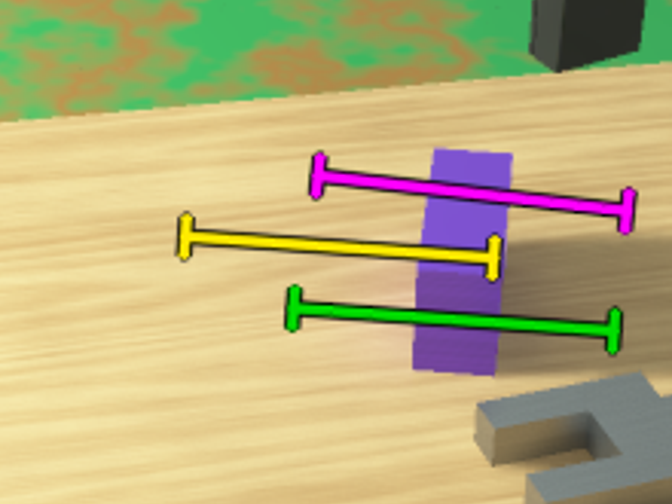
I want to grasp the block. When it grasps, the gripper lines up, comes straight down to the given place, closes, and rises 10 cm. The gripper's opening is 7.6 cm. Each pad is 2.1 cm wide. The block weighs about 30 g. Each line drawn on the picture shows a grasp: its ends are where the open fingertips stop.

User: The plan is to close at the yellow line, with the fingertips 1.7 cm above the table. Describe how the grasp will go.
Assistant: A finger hits the block on the way in.
